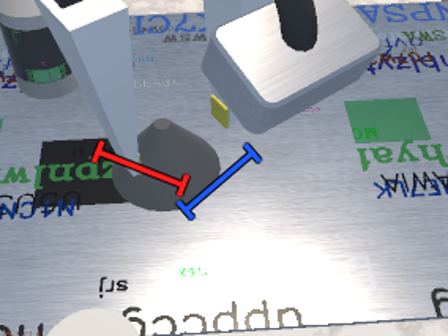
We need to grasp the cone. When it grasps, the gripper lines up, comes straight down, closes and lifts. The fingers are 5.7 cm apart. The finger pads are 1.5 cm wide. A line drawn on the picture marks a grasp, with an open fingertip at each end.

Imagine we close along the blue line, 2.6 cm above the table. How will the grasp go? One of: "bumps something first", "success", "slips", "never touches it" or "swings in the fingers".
never touches it
